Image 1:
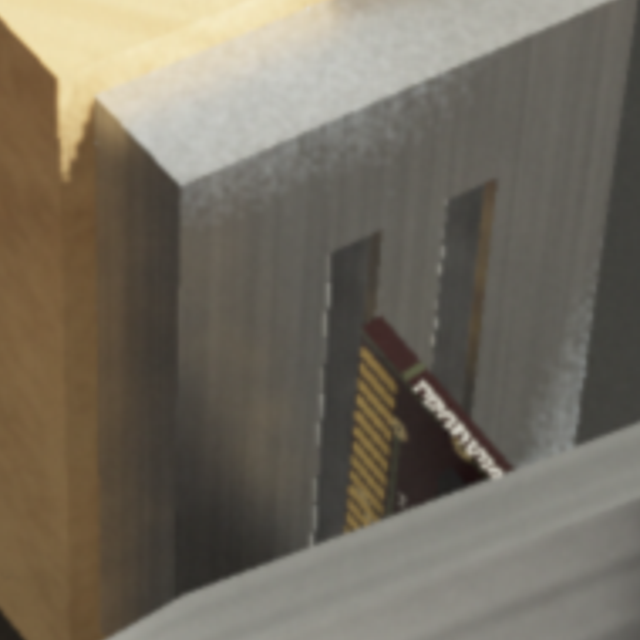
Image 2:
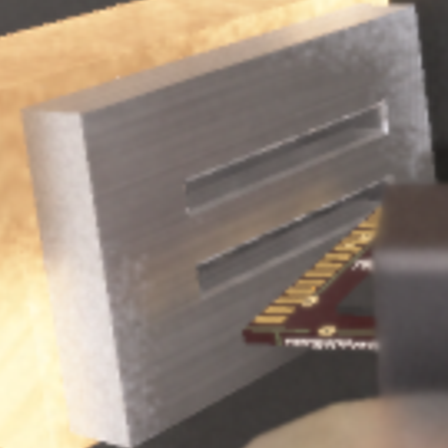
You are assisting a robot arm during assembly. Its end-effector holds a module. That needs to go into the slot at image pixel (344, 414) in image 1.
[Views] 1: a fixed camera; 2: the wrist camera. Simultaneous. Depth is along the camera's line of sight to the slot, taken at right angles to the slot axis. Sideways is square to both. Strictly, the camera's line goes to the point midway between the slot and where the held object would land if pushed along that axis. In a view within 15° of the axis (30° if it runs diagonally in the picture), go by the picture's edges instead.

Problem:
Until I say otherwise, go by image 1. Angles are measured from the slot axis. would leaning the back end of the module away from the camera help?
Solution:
no

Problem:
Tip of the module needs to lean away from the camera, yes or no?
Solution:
Yes

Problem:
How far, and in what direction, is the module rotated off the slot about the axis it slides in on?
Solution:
8 degrees counterclockwise

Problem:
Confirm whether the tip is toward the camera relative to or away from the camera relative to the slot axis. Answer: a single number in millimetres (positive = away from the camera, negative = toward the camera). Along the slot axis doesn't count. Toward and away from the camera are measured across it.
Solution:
-4.2

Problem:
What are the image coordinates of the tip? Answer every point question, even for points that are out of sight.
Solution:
[358, 439]

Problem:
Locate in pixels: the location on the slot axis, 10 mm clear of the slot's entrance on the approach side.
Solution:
[429, 504]

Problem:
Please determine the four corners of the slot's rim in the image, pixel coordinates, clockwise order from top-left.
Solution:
[336, 256], [375, 238], [351, 555], [316, 573]

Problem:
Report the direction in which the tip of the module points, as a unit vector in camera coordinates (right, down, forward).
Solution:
[-0.62, -0.71, 0.33]

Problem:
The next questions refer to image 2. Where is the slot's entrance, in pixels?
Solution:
[304, 232]

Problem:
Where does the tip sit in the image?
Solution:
[318, 268]

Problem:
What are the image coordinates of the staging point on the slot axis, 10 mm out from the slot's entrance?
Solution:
[368, 242]

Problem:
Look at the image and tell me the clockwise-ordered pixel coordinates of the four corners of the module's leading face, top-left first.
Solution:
[240, 330], [382, 202], [385, 214], [243, 343]

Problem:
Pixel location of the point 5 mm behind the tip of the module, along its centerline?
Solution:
[355, 268]

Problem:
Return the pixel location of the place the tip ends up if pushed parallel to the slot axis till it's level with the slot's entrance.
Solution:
[286, 263]

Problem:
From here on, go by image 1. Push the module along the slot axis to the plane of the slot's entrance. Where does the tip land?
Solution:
[316, 394]

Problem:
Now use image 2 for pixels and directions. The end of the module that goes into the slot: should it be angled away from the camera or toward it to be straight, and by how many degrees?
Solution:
Away from the camera, 8°

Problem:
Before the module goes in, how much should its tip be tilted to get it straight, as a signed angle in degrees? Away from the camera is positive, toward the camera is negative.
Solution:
+8°
